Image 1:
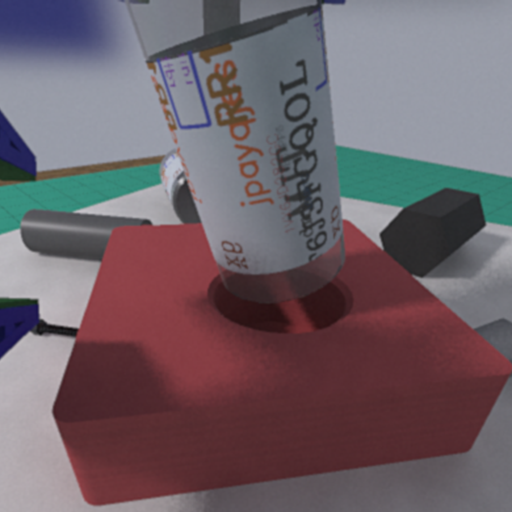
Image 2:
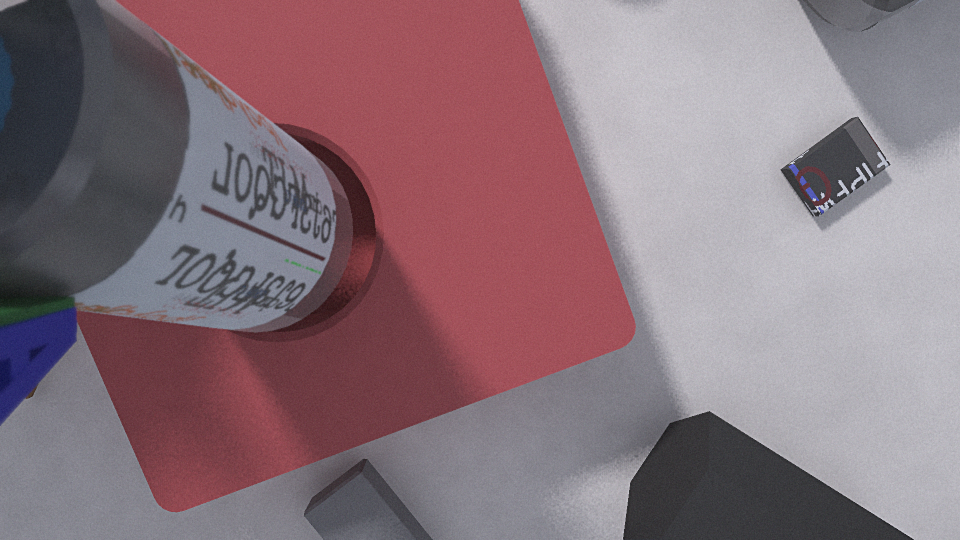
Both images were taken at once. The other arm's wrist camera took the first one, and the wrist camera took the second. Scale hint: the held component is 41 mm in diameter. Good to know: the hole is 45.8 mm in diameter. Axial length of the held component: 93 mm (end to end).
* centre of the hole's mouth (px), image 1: (279,291)
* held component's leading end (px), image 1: (282,267)
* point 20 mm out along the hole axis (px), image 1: (284,236)
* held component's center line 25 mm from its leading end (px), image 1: (267,196)
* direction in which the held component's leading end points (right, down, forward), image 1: [0.24, 0.74, 0.63]
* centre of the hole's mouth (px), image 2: (274,234)
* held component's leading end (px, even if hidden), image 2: (264,237)
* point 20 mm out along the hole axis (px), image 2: (246,238)
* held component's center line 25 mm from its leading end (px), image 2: (203,211)
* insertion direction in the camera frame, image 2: [0.00, -0.10, 1.00]
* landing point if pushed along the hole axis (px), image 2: (275,235)
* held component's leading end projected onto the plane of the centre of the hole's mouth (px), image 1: (280,290)
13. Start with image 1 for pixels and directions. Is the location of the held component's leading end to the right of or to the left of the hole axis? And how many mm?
0.3 mm right
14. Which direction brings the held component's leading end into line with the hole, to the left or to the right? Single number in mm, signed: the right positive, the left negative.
-0.3
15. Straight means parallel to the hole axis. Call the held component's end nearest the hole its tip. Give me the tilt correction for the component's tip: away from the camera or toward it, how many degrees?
Toward the camera, 9°
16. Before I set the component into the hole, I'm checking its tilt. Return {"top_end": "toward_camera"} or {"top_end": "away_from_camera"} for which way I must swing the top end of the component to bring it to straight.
{"top_end": "away_from_camera"}
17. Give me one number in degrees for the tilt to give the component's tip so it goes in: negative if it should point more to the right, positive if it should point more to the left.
+14°
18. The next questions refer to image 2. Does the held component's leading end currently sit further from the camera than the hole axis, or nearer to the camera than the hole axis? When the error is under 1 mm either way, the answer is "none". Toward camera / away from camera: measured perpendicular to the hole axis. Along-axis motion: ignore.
none
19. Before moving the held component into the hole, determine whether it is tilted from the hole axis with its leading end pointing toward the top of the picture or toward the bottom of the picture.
down
